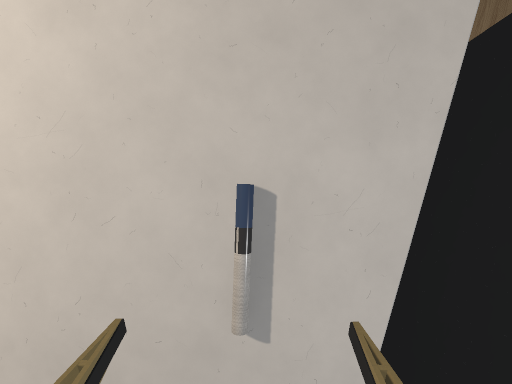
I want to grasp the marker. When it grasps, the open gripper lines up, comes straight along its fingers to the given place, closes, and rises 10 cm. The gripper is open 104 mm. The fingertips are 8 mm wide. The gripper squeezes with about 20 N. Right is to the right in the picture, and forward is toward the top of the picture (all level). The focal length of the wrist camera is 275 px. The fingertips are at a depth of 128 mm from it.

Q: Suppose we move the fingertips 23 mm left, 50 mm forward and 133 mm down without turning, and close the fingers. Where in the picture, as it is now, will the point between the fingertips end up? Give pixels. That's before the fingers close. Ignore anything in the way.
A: (224, 200)

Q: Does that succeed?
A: Yes

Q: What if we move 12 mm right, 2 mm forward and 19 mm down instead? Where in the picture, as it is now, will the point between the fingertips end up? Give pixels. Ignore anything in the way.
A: (262, 303)

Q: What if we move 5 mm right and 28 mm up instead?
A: (243, 366)
